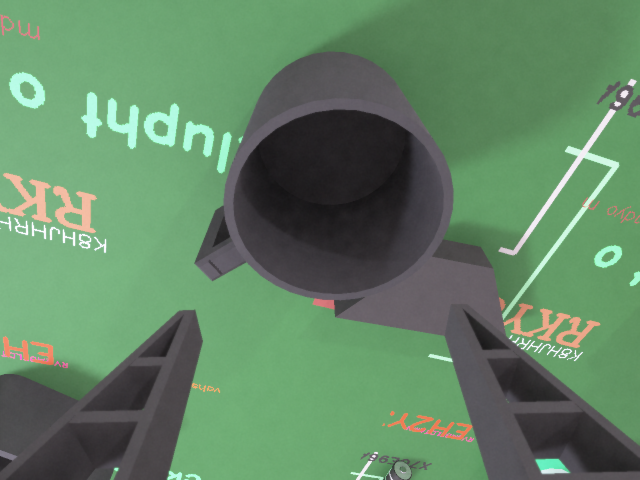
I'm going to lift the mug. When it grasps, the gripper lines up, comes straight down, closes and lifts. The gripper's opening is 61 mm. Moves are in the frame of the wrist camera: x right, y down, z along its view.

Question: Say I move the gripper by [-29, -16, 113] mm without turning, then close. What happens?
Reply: A finger hits the mug on the way in.

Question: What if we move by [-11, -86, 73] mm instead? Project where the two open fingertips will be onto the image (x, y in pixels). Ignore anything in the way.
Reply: [223, 85] and [368, 82]

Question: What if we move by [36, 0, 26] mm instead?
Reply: [340, 308] and [539, 304]
